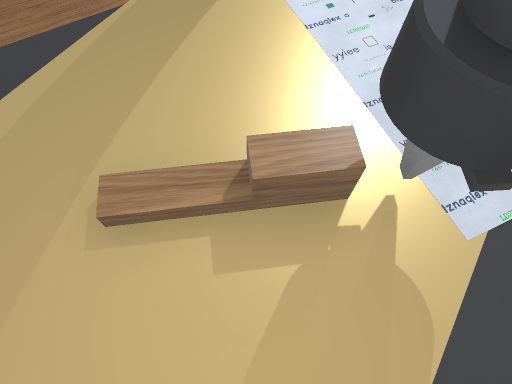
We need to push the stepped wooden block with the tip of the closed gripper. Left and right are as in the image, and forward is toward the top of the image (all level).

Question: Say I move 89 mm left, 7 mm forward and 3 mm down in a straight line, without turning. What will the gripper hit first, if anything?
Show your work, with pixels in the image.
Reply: Path of the gripper's tip: (405, 173) to (266, 165)
Height above the table: 13 mm to 10 mm
After 30 mm, a finger hits the stepped wooden block at (363, 161).
Answer: The stepped wooden block
